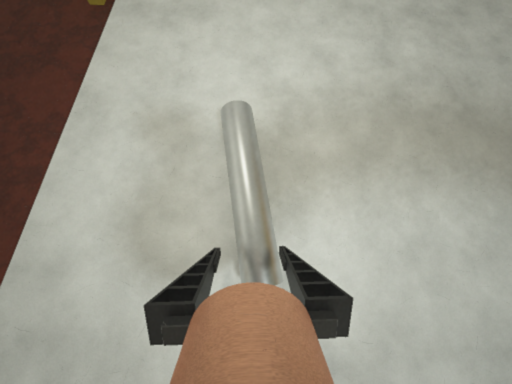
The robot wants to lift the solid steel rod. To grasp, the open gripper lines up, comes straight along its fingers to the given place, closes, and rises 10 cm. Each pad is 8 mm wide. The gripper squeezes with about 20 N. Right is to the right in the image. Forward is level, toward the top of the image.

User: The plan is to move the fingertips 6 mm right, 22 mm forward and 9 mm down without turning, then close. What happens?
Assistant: It slips out of the fingers as they lift.
